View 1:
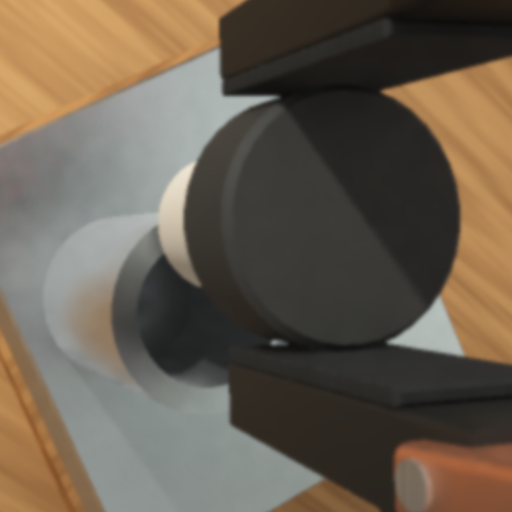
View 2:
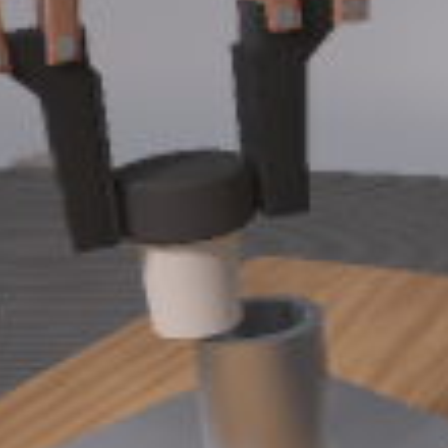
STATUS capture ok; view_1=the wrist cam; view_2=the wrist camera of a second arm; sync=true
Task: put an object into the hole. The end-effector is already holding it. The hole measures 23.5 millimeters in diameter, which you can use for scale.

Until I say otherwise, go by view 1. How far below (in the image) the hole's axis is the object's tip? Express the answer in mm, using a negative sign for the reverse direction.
-13.7
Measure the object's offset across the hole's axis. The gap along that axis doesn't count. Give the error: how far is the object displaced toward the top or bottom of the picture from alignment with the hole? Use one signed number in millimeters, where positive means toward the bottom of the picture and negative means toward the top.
-13.7 mm
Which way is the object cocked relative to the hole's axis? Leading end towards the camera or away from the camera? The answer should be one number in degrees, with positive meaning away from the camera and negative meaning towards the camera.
0
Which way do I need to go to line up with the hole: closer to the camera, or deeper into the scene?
Closer to the camera.
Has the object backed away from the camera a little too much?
Yes
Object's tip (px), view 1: (221, 223)
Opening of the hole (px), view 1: (209, 311)
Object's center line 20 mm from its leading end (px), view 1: (281, 220)
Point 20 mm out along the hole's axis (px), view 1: (267, 321)
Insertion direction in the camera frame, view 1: [-0.27, 0.01, 0.96]
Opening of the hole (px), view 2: (256, 318)
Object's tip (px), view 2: (197, 321)
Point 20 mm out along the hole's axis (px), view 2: (248, 237)
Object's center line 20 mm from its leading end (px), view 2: (187, 239)
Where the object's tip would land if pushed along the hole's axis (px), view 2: (198, 327)
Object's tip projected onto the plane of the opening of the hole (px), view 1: (218, 223)
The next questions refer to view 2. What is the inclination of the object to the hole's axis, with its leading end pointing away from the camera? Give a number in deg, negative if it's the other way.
0
